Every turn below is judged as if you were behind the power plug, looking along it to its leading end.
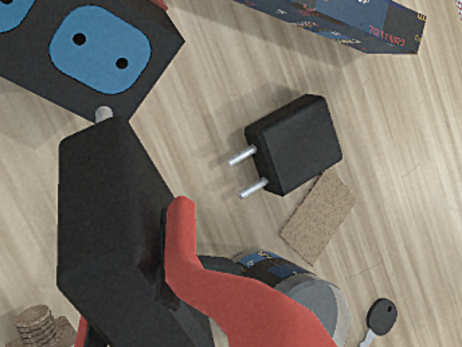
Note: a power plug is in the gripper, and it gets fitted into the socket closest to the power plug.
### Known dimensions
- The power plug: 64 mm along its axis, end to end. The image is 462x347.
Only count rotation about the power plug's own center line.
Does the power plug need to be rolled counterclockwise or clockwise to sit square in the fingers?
counterclockwise
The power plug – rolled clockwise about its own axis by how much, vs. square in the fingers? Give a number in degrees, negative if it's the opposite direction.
29
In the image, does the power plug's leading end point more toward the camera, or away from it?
away
